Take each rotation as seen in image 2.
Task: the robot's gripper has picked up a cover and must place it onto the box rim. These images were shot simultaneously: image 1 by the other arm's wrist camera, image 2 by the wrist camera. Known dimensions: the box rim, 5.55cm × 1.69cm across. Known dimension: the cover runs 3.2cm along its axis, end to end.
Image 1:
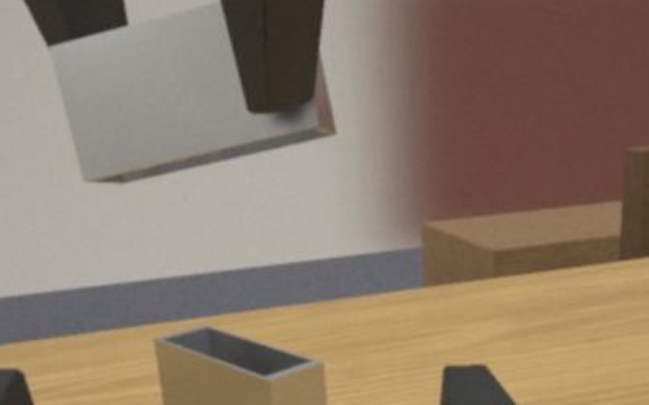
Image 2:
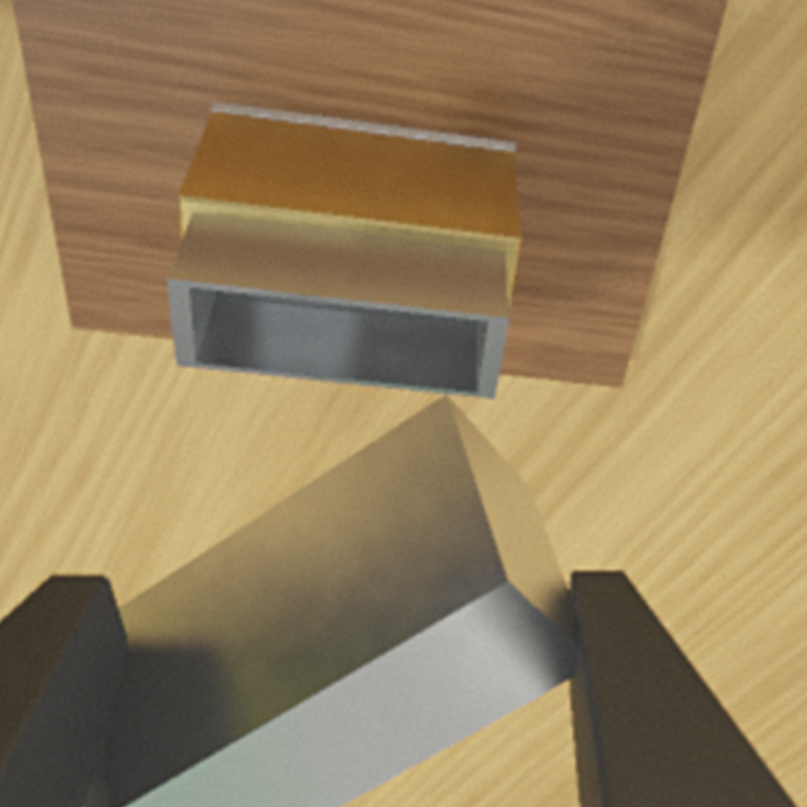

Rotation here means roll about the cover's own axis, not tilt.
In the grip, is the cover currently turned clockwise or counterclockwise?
counterclockwise
